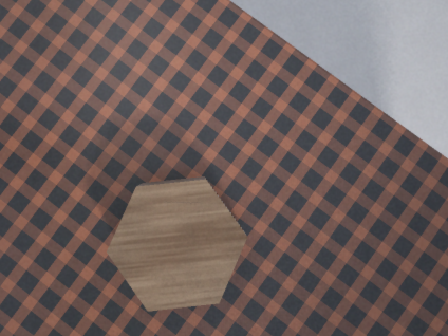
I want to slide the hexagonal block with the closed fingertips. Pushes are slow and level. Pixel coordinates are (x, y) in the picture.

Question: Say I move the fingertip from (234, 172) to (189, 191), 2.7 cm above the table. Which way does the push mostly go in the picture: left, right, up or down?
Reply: left

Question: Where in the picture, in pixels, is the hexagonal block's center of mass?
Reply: (178, 238)

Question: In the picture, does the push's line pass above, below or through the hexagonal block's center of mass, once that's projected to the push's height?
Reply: Above it

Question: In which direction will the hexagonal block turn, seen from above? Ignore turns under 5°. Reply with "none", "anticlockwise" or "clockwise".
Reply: anticlockwise
